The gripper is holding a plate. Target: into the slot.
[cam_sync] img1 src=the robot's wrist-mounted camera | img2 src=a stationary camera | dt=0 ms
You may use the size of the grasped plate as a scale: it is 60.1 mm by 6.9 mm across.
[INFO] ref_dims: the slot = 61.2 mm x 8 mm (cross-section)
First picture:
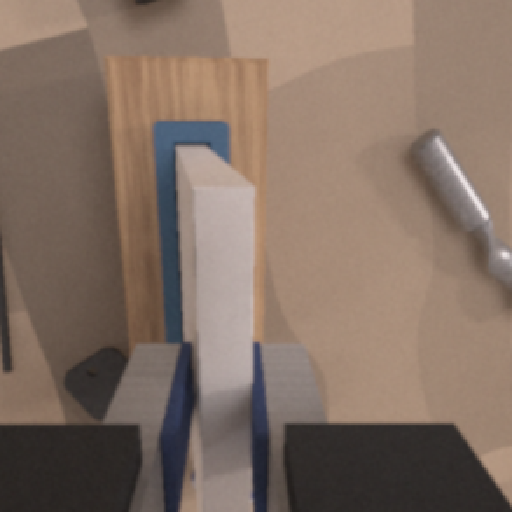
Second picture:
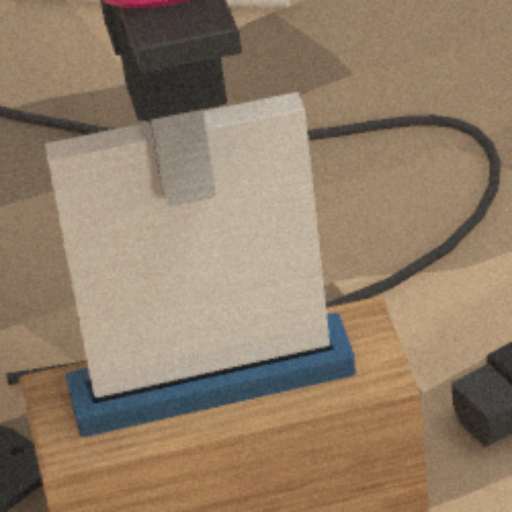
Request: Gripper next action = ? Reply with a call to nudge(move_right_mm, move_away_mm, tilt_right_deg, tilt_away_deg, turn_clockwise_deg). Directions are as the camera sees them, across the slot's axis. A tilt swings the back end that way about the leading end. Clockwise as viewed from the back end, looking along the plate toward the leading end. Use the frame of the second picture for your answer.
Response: nudge(-0.2, -0.4, 0, 0, 0)
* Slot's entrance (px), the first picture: (196, 271)
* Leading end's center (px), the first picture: (194, 270)
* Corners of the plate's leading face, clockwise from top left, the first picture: (175, 145), (205, 145), (210, 374), (185, 375)
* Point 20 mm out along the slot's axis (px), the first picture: (201, 294)
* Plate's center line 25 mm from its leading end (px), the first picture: (201, 300)
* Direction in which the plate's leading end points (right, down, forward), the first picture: [-0.14, -0.41, 0.90]
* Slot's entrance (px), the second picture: (210, 364)
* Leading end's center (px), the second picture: (210, 362)
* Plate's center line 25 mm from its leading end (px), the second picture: (199, 289)
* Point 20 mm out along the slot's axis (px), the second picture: (201, 306)
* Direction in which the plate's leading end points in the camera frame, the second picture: [0.02, 0.73, 0.68]
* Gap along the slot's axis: 0 mm
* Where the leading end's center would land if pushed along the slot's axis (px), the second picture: (210, 363)
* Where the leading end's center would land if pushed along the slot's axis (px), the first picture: (194, 270)
